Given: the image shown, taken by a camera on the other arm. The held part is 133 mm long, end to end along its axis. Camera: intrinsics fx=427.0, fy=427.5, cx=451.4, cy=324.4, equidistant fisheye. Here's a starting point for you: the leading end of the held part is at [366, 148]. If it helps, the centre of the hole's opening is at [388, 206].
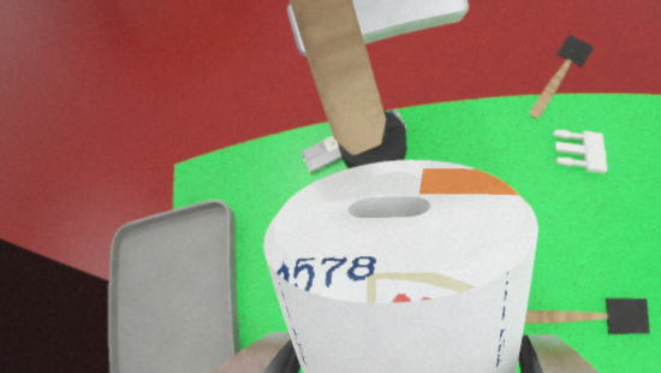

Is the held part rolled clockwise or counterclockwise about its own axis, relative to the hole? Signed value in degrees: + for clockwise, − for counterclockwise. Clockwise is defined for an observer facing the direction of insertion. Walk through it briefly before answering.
Across its leading end, its midline runs from [351, 154] to [380, 142]
Matched to the hole, that would run from [350, 152] to [381, 144]
So it's rolled about 32° counterclockwise
Final answer: -32
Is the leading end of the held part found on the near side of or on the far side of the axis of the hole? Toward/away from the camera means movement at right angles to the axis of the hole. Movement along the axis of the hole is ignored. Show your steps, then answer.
Leading end at [366, 148], hole at [388, 206]
Gap along the axis ≈ 6.2 mm
Pushed straight in, it lands at [368, 178]
Its miss has a component of 30.0 px to the far side
Scale that way ≈ 2.24 px/mm
Offset = 30.0 / 2.24 = 13.4 mm
Final answer: Far side
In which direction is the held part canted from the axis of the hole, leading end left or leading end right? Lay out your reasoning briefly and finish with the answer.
Leading end at [366, 148]
20 mm back along its center line: [335, 47]
If it were straight, that would be at [358, 43]
The difference has a component of 23.5 px left
At about 5.85 px/mm, that's 23.5 / 5.85 = 4.0 mm
Its tail end leans asin(4.0 / 20) = 12° that way, so its leading end points right
Final answer: Right
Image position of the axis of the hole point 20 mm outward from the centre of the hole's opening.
[380, 88]
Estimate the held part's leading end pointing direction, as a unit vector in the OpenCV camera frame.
[0.20, 0.73, 0.66]
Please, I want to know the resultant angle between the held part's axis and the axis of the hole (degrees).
12 degrees
